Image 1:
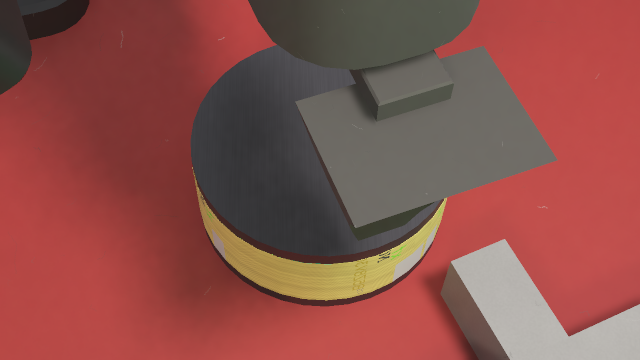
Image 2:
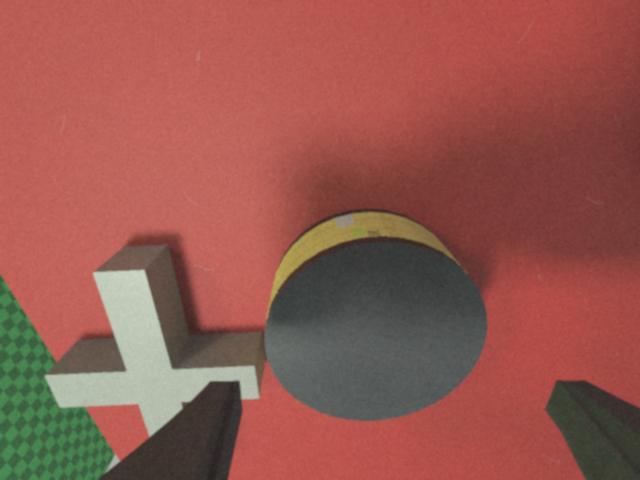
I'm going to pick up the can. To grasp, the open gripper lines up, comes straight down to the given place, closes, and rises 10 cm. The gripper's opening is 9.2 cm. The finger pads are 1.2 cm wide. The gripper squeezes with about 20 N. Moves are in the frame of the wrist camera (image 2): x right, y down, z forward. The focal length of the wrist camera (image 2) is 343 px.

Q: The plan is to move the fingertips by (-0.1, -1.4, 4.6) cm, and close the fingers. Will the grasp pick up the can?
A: Yes.

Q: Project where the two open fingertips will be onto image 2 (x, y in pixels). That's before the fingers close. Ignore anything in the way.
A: (263, 313) and (475, 314)

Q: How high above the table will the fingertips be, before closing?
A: 1.7 cm

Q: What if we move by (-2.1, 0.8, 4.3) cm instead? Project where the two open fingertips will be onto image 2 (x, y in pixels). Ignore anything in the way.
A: (214, 367) and (432, 366)

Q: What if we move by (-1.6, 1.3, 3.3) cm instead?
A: (219, 390) and (452, 389)

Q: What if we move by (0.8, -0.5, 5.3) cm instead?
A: (287, 331) and (489, 331)

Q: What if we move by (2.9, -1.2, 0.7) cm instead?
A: (340, 346) and (624, 346)

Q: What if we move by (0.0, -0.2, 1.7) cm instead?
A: (252, 367) and (516, 367)

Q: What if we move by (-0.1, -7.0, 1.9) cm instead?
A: (251, 169) and (510, 173)

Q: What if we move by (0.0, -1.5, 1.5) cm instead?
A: (251, 330) and (521, 331)
